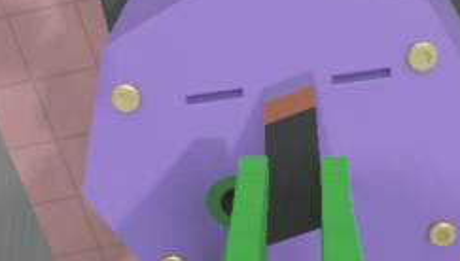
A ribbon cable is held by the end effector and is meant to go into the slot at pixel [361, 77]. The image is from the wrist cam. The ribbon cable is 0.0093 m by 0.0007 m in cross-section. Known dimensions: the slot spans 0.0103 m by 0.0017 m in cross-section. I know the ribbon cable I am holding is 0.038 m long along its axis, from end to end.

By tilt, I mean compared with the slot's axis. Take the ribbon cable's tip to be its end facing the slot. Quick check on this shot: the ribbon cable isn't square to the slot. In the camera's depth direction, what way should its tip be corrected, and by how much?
Away from the camera, 11.5°
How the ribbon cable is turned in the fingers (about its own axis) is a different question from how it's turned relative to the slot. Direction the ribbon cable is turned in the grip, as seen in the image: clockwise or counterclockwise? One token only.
counterclockwise
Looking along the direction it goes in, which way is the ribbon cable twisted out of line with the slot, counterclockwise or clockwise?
It's twisted 14.7° counterclockwise out of line.
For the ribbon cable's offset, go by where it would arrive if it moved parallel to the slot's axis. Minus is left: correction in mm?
13 mm
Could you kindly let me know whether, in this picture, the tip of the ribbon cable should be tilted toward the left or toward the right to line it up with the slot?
The tip should be tilted toward the right.
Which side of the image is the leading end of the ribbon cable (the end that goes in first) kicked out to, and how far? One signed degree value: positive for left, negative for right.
3.2°
